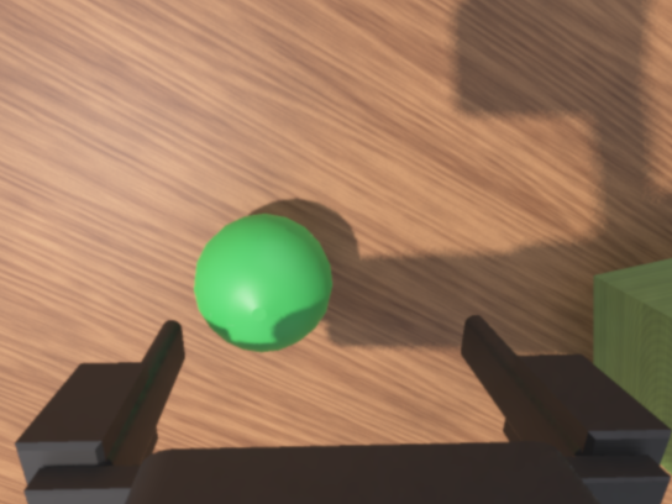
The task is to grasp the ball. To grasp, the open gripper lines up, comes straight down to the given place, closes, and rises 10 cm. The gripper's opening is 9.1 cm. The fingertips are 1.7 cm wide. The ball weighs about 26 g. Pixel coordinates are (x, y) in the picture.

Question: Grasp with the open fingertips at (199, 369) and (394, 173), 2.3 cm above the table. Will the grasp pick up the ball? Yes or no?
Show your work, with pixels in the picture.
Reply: Way in: clear.
The fingers overlap it by 2.0 cm from their tips.
Width at the pads: 4.2 cm
Once gripped, the pads press on it about 10° from head-on.
Weight: about 26 g
Center of mass: (264, 282), 0.5 cm horizontally from the middle of where it's gripped
The pads can hold that.
Answer: Yes
